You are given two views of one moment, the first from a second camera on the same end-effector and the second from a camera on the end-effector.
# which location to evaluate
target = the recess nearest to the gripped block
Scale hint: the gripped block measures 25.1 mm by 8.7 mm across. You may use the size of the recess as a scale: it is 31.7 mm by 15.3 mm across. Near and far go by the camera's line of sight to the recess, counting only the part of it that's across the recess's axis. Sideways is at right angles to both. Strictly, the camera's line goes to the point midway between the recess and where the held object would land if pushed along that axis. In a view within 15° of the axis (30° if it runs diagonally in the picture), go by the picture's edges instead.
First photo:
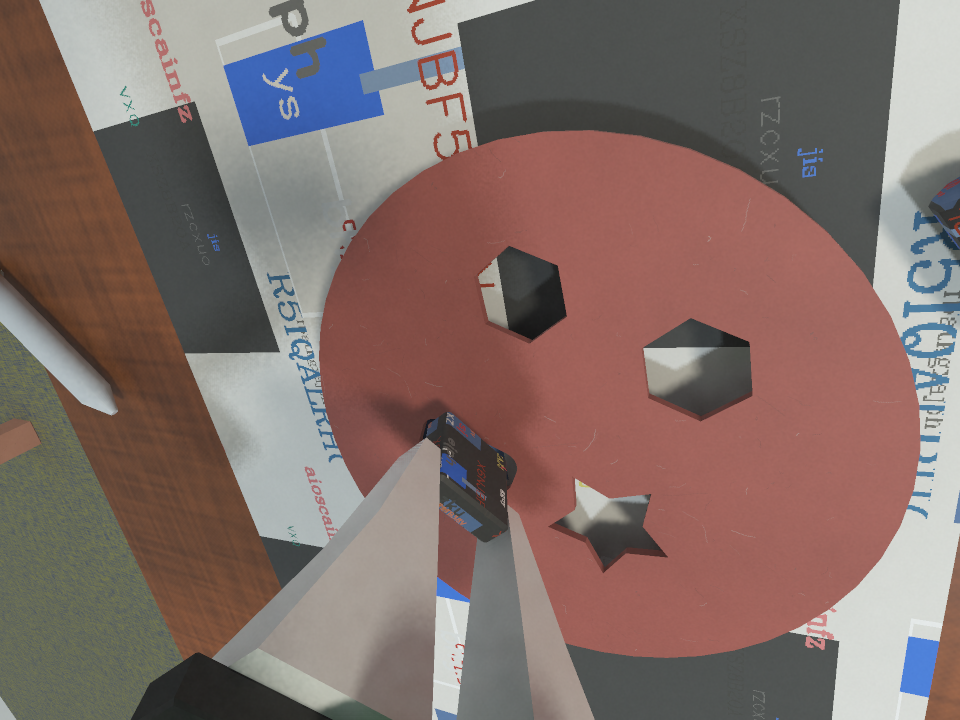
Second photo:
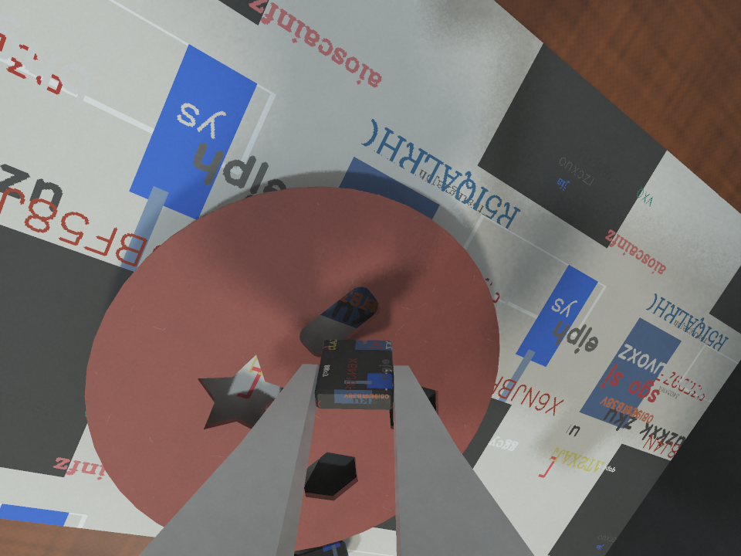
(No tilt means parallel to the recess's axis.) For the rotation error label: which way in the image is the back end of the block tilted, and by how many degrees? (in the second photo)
Left, 21°
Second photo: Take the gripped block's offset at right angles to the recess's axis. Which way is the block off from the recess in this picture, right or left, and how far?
Right, 1.3 mm
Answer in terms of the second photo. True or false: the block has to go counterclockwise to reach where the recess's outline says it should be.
True.
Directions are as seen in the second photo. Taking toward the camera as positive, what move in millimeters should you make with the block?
9.7 mm
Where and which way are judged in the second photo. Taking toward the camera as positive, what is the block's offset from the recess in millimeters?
-9.7 mm
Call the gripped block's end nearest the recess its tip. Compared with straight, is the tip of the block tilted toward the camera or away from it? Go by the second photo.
The tip is tilted 5° toward the camera.
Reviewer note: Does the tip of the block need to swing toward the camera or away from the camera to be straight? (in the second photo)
The tip needs to swing 5° away from the camera.
